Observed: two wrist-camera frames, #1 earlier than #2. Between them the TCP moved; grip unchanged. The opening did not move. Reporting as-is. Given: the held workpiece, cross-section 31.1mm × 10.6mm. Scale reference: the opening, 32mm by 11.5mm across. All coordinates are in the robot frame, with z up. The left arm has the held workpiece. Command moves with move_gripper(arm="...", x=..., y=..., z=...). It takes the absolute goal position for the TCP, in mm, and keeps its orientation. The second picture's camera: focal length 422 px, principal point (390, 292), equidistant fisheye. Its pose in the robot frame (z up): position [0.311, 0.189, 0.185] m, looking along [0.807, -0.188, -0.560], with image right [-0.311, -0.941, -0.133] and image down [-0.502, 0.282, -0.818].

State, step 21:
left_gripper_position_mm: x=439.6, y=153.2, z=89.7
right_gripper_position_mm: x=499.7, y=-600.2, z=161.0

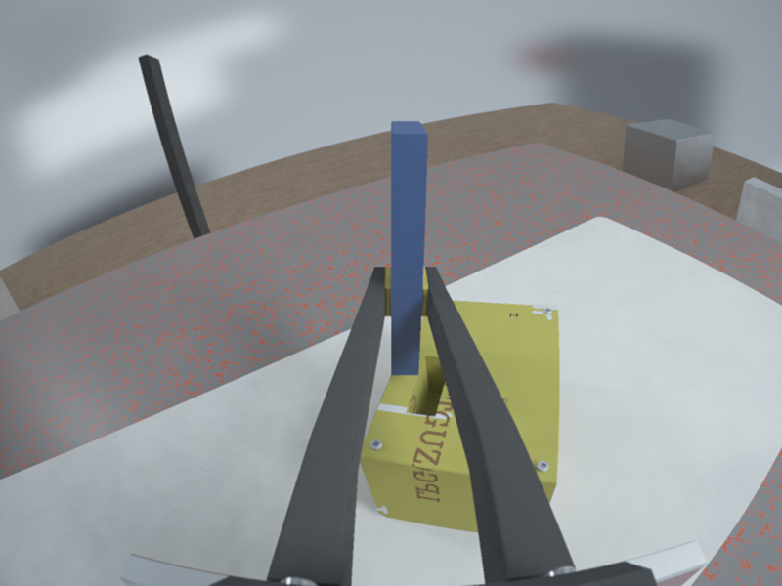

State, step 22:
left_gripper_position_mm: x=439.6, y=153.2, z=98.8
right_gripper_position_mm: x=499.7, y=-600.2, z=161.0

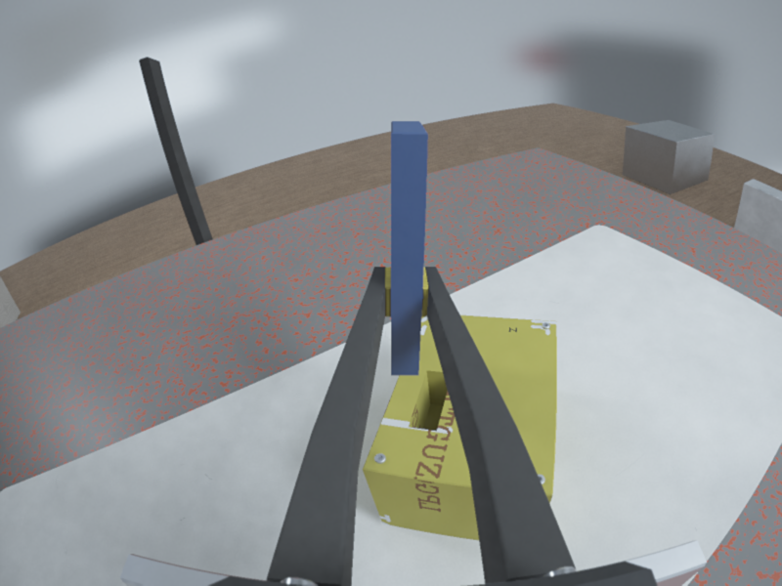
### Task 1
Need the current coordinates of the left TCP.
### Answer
x=439.6, y=153.2, z=98.8
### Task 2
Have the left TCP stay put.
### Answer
move_gripper(arm="left", x=439.6, y=153.2, z=98.8)
